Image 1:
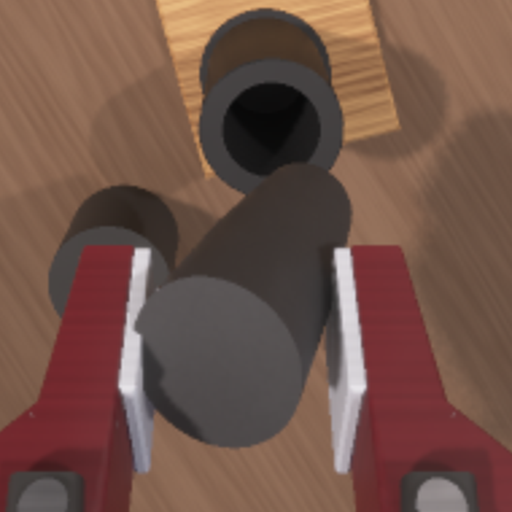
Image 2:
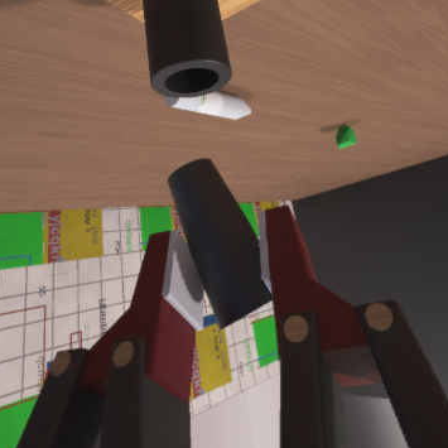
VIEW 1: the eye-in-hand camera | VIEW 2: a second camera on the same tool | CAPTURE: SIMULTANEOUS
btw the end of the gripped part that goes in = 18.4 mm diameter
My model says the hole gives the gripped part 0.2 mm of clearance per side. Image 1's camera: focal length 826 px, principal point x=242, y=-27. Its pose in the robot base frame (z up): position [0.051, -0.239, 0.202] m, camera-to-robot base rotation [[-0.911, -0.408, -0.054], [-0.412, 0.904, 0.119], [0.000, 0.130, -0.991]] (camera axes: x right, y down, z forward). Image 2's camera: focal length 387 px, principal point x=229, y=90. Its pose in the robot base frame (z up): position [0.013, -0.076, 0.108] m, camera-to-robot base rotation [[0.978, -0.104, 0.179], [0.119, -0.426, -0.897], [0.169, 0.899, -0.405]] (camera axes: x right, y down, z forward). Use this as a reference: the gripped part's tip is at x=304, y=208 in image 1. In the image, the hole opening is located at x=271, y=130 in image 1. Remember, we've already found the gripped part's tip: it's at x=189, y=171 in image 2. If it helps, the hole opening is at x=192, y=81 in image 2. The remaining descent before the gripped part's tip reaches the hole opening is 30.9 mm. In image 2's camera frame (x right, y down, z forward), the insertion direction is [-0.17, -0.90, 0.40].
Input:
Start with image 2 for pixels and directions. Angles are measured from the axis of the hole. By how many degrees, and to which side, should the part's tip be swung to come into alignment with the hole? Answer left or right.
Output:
17 degrees, right
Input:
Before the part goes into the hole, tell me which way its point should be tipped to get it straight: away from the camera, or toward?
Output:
Toward
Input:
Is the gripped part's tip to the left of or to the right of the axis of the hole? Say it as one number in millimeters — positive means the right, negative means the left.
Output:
-4.7
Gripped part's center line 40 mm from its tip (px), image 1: x=218, y=354
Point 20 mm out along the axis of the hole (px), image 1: x=275, y=168
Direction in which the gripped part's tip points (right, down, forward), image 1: [0.31, -0.13, 0.94]
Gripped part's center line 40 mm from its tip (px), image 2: x=251, y=304
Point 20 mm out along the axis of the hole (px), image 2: x=200, y=136
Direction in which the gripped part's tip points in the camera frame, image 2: [-0.45, -0.77, 0.45]
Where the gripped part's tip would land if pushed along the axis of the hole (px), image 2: x=178, y=82
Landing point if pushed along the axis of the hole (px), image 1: x=292, y=142
